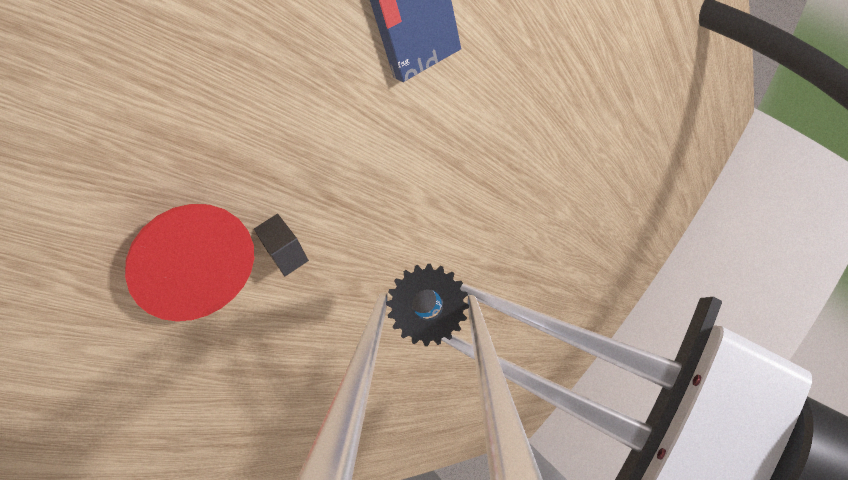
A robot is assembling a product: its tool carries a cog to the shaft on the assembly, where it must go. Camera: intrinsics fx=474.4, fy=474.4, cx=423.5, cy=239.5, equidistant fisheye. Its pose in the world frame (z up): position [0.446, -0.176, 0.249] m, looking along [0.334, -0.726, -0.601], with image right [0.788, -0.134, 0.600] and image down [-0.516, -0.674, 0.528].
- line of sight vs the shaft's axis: 4°
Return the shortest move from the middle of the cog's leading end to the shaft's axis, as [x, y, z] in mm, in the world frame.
[-0.8, 0.9, -1.6]
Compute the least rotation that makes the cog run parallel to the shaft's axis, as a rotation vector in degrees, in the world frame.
[1, -1, 2]
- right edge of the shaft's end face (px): (436, 299)
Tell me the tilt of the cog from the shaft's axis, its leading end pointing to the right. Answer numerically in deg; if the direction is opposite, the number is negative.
-1
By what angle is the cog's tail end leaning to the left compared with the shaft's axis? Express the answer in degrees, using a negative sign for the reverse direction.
-1
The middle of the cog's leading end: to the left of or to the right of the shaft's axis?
right
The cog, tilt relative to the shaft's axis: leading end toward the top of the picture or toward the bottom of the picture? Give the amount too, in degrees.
2° down
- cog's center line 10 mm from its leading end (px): (427, 304)
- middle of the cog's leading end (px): (427, 303)
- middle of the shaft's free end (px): (422, 299)
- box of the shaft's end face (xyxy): [409, 286, 436, 313]
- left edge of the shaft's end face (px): (409, 299)
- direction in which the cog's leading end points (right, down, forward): [-0.01, 0.09, 1.00]
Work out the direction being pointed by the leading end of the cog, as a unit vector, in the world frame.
[0.27, -0.78, -0.56]
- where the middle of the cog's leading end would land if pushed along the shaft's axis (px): (427, 302)
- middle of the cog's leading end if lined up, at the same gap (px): (422, 301)
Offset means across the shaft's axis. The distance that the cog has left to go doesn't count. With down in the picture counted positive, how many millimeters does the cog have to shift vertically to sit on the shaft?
-1.1 mm
